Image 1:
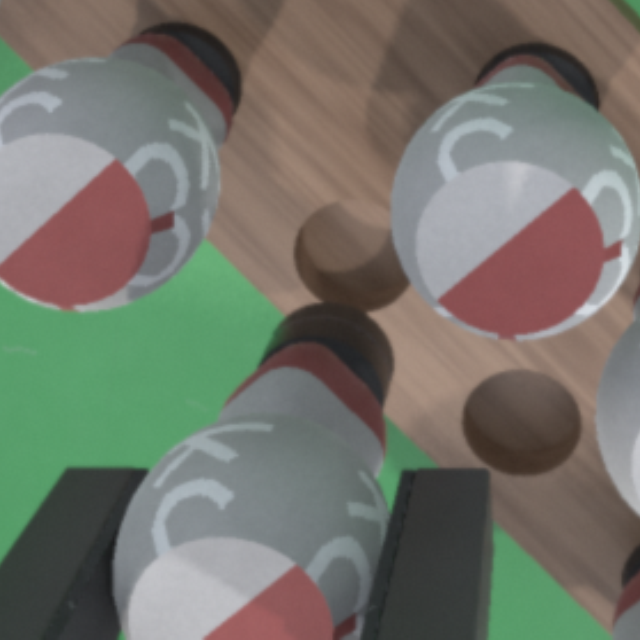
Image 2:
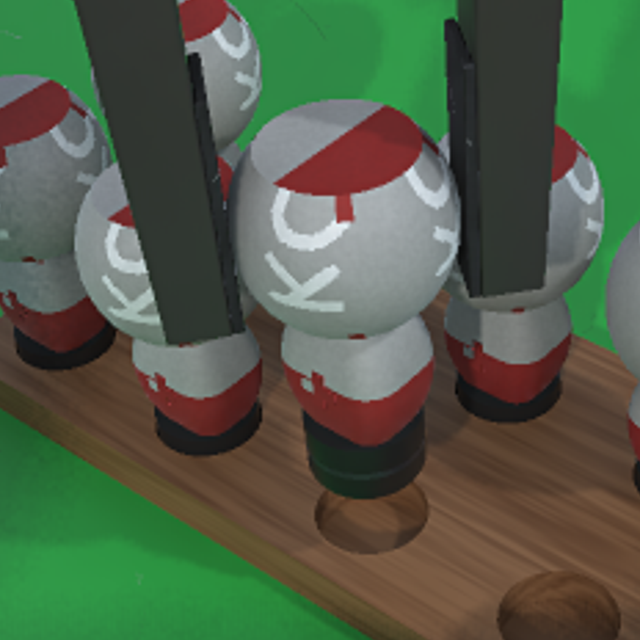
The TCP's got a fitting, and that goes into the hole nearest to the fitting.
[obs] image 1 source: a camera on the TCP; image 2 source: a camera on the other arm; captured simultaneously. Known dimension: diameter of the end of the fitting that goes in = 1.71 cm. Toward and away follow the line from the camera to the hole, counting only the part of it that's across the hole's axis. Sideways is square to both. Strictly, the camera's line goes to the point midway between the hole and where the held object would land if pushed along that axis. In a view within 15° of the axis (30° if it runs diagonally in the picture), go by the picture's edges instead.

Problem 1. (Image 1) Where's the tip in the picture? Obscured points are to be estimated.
(332, 356)

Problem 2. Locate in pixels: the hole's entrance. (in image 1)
(354, 257)

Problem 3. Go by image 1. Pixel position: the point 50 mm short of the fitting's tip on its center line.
(238, 606)

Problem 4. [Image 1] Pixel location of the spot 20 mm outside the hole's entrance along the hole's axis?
(327, 324)

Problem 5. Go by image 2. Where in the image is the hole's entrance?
(371, 511)

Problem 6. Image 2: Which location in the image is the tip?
(367, 458)

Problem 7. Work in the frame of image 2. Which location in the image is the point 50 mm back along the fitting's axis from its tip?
(338, 167)

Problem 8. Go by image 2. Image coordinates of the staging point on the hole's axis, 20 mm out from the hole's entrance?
(362, 417)

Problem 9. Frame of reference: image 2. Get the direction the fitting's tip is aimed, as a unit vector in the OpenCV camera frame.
[0.05, 0.71, 0.71]

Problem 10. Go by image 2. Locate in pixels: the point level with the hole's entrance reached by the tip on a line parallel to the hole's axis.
(375, 540)

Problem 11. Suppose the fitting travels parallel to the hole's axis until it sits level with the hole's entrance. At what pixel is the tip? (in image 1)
(355, 295)

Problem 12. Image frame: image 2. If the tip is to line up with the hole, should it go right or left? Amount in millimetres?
0 mm

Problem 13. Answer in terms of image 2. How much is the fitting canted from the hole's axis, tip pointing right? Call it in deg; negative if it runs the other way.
0

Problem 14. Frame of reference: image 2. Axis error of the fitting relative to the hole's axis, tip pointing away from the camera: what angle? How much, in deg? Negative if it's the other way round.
0

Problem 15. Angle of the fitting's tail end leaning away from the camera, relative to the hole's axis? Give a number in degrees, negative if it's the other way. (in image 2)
0

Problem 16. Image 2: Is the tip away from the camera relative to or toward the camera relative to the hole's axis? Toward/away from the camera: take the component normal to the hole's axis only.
Toward

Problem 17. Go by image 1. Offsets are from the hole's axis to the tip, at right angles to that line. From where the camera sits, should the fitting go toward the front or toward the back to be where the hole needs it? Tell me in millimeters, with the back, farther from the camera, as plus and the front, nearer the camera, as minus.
-6 mm

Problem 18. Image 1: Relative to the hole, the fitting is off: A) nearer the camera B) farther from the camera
B
